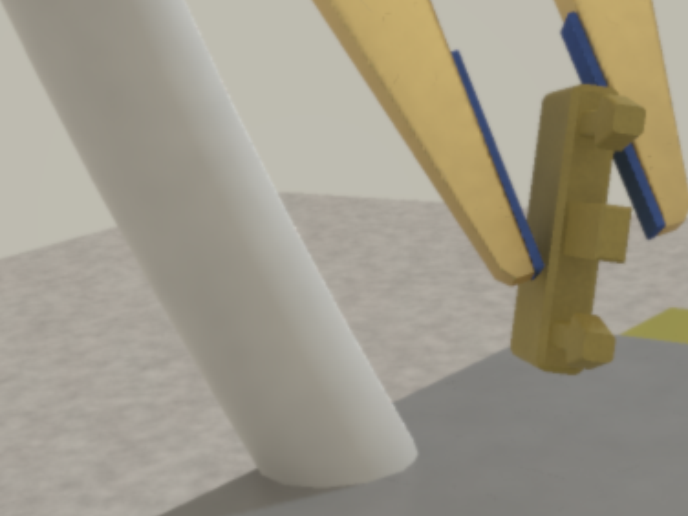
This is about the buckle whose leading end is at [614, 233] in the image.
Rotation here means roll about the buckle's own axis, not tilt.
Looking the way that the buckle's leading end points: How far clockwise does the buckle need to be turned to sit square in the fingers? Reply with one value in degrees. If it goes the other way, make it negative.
+26
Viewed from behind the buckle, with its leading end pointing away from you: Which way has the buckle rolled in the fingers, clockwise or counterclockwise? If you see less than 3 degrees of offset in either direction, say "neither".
Counterclockwise
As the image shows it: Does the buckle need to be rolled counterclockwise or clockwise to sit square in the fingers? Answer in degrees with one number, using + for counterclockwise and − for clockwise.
+26
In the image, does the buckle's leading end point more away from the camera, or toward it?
Toward
